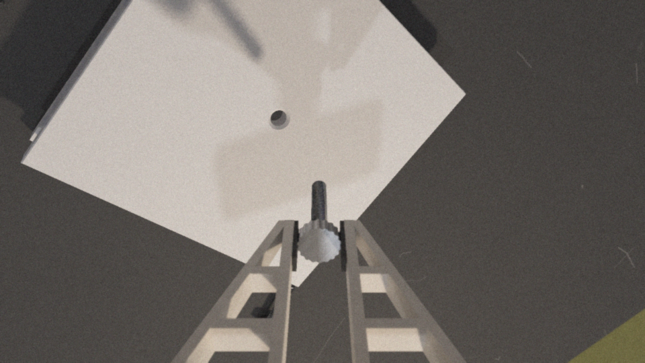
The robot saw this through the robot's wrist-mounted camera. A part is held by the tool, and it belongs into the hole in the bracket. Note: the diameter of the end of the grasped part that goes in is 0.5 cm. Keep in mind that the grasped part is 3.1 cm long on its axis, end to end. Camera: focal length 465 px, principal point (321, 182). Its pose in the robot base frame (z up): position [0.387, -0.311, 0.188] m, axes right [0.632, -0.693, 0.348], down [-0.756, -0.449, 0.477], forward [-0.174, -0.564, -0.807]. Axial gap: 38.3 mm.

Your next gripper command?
Tilt the part's tail end 20 degrees to the right, pivoting on its leading end. Move the part 2.2 mm to the left and 8.9 mm toward the top of the picture. Then push it straight in.
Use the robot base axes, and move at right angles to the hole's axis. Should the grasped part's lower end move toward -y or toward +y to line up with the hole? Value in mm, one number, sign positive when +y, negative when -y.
7.7
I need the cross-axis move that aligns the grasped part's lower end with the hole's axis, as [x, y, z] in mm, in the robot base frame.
[5.1, 7.7, 0.0]
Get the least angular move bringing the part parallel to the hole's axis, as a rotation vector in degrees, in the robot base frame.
[15, 14, 0]
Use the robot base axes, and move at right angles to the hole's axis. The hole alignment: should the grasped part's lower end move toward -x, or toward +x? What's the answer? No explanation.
+x
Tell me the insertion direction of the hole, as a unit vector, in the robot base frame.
[0.00, 0.00, -1.00]
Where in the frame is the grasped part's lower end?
(319, 186)
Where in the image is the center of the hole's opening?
(279, 119)
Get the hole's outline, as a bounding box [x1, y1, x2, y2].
[271, 111, 287, 127]
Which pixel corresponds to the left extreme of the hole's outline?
(271, 120)
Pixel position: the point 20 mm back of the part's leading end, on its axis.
(319, 221)
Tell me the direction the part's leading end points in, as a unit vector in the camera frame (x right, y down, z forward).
[0.00, -0.51, 0.86]
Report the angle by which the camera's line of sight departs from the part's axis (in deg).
31
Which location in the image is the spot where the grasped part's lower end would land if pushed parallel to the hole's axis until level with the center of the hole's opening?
(285, 139)
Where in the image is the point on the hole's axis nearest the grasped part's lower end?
(312, 163)
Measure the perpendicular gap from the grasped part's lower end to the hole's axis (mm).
9.2
